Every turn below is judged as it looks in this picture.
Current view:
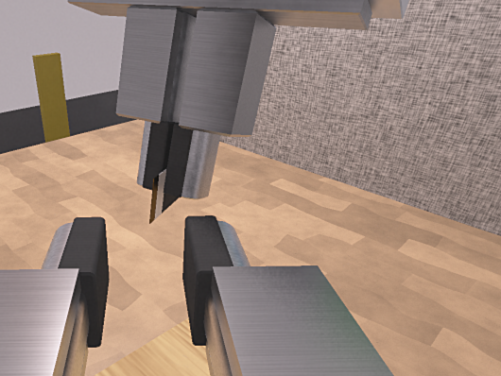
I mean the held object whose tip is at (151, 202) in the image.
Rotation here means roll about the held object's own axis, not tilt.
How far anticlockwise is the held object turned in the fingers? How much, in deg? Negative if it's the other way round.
-8

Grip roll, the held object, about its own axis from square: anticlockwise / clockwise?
Clockwise
